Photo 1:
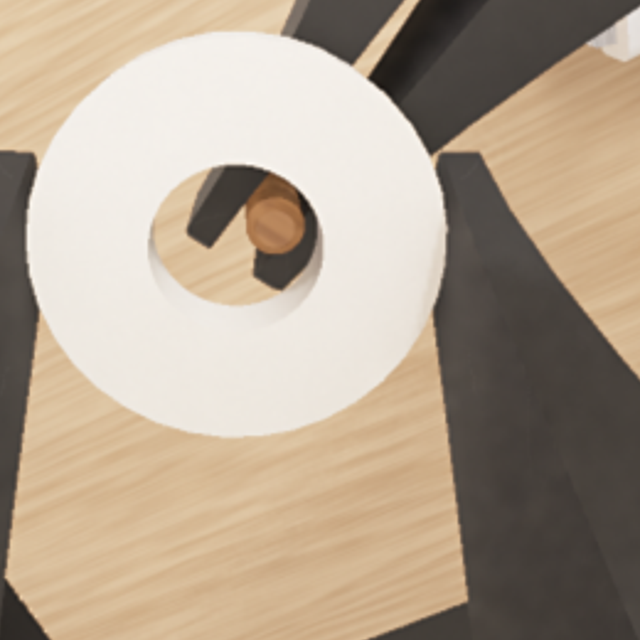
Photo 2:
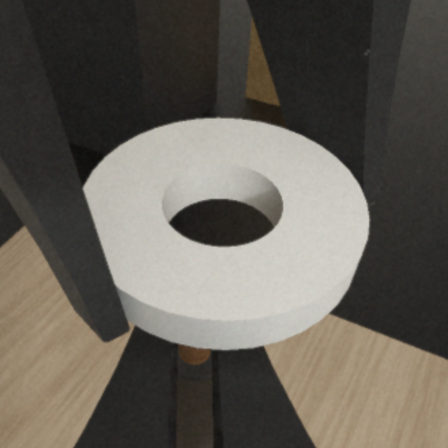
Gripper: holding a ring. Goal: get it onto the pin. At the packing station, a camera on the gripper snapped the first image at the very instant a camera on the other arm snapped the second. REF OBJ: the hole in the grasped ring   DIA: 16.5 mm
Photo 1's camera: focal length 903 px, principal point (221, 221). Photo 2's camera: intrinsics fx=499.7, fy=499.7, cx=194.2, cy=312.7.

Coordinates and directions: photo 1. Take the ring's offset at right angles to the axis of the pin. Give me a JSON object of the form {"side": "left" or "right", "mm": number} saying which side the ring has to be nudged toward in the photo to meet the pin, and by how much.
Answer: {"side": "right", "mm": 4.0}
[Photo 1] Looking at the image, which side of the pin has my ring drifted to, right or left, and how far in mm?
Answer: Left, 4.0 mm
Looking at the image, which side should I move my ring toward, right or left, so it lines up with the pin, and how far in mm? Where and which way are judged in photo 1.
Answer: Right, 4.0 mm
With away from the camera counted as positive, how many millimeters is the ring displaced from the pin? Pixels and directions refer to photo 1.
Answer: -1.0 mm
